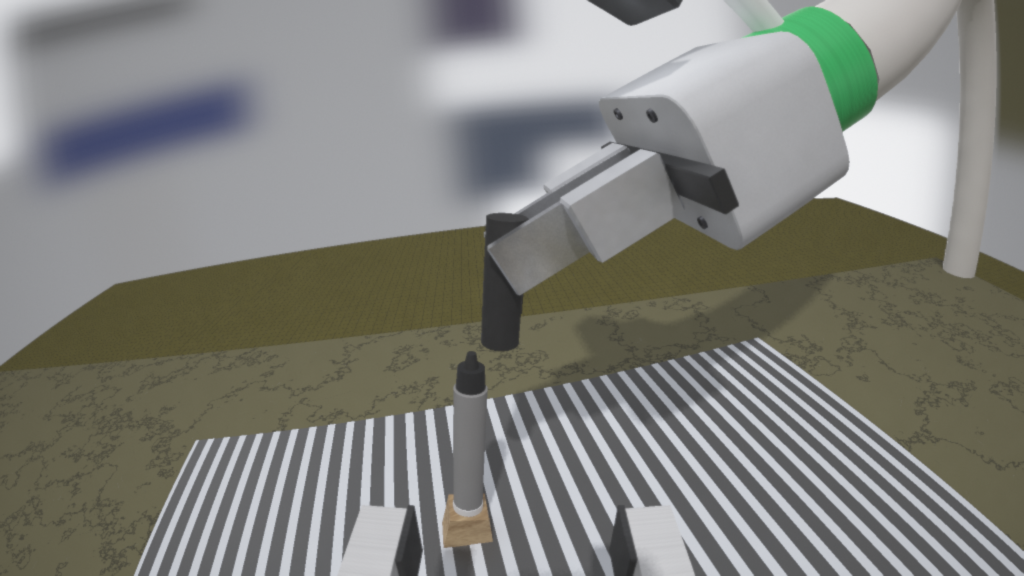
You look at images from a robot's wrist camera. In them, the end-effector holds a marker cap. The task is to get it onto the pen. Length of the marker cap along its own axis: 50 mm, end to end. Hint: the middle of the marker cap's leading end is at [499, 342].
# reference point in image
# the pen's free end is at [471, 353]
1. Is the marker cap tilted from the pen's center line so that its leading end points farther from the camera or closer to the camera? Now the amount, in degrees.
0°

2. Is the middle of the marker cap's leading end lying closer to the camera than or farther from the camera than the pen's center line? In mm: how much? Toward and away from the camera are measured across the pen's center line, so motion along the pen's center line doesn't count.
5 mm farther

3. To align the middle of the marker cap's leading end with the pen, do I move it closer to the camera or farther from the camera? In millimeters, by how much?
5 mm closer
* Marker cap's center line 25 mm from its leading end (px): [503, 282]
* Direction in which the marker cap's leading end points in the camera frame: [-0.06, 0.93, 0.36]
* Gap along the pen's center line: 2 mm
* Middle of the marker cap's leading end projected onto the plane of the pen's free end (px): [499, 348]
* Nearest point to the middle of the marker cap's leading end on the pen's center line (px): [471, 347]
